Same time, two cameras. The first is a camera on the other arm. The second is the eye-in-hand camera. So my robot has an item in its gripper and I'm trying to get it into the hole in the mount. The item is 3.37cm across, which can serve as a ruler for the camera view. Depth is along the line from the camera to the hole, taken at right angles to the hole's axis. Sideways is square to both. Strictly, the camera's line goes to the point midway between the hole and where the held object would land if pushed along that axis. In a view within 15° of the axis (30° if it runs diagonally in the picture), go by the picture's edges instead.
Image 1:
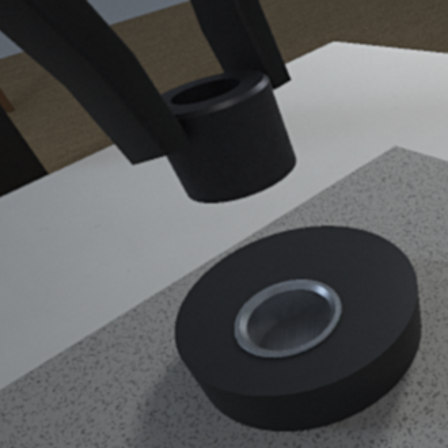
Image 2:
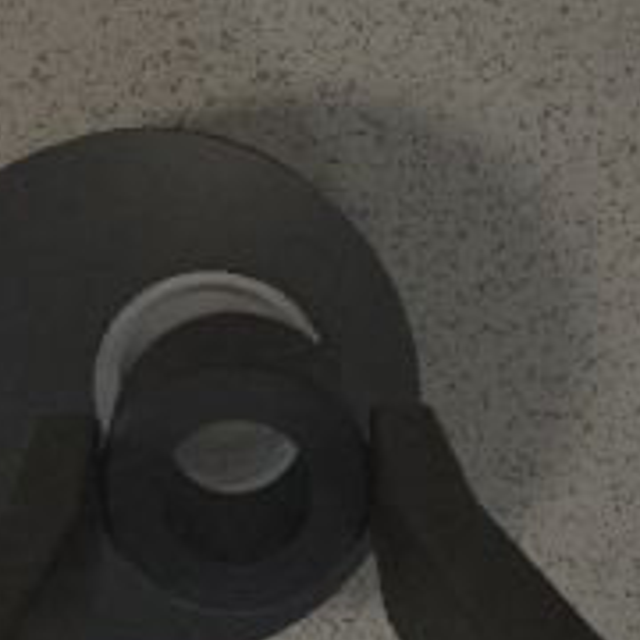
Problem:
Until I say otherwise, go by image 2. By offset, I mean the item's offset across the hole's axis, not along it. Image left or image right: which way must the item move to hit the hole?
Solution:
Image left
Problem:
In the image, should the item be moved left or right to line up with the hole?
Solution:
Left
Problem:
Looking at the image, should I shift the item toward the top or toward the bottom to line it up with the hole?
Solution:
Shift it toward the bottom of the image.
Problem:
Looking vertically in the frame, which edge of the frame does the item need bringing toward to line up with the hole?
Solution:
The bottom edge
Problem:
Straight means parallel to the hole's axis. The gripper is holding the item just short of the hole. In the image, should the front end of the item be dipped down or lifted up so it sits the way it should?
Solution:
down
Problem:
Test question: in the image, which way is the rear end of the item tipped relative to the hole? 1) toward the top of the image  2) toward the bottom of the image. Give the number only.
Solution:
2
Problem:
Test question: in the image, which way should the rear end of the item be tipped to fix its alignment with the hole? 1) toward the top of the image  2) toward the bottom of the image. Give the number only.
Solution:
1
